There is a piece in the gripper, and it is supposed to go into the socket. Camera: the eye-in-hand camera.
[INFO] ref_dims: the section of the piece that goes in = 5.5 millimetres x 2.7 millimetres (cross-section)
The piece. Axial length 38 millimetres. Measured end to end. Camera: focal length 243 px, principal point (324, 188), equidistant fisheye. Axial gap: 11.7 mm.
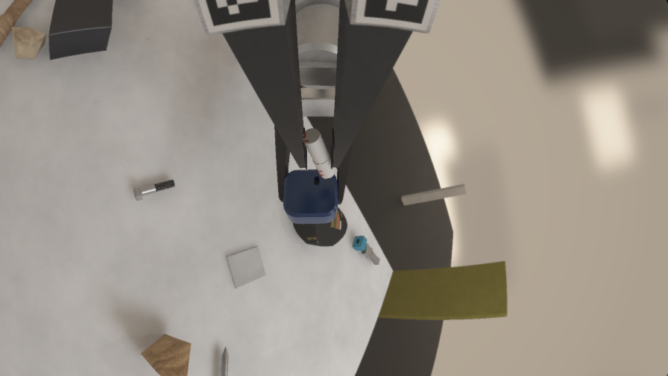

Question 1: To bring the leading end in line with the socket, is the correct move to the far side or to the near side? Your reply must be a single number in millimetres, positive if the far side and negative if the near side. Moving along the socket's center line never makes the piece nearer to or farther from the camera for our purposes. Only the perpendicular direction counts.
2

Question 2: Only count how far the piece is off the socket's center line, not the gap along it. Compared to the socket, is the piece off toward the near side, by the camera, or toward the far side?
Toward the near side, 2 mm.

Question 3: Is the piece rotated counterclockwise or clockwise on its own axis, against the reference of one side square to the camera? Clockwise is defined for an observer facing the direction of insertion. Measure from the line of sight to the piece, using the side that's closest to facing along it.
Clockwise

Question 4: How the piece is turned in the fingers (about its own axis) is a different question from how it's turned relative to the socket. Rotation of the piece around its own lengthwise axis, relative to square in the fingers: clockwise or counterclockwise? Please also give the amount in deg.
Hard to tell from this view: probably between 18° clockwise and 10° counterclockwise. I'd look again from closer, or from another side.

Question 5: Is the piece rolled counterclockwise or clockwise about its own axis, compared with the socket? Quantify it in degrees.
Unclear from this view: somewhere between 25° clockwise and 3° counterclockwise. A closer look or another angle would help.

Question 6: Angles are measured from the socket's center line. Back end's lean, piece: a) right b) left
b

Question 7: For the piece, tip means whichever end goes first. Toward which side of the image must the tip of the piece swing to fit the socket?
Left

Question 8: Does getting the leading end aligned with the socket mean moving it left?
Yes

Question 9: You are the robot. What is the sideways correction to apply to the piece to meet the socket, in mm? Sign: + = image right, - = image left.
-7 mm
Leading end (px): (329, 175)
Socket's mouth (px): (316, 180)
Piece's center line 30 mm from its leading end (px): (315, 145)
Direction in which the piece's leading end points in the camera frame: [0.21, 0.38, 0.90]
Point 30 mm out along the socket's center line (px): (315, 153)
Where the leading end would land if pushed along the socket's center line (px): (328, 183)
